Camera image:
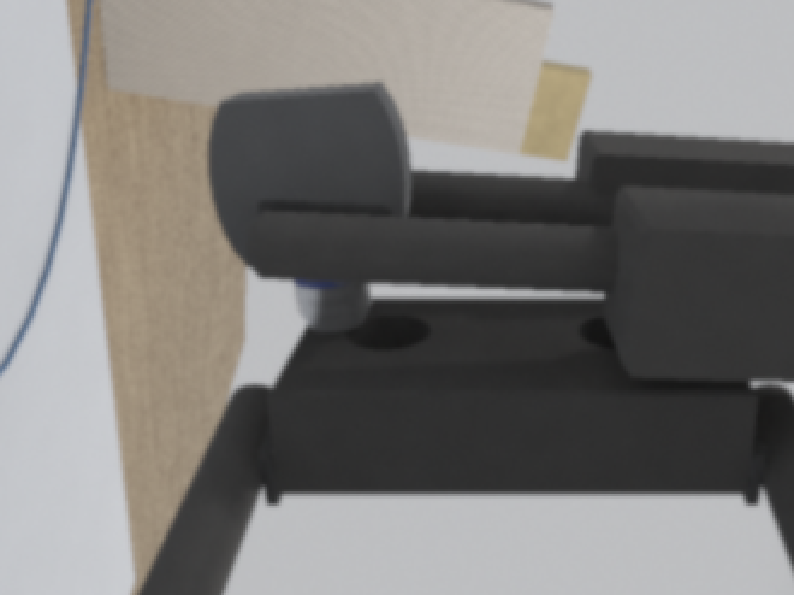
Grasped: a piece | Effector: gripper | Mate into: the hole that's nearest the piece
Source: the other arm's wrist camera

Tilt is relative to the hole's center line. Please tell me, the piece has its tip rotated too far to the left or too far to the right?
Too far to the right.
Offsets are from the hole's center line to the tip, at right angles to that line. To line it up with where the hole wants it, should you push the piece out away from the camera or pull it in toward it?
Pull in
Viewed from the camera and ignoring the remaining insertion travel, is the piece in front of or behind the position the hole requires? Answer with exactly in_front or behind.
behind
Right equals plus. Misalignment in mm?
-7.7 mm
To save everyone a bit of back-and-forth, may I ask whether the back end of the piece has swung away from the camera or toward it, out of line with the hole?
Away
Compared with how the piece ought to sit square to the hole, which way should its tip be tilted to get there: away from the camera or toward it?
Away from the camera
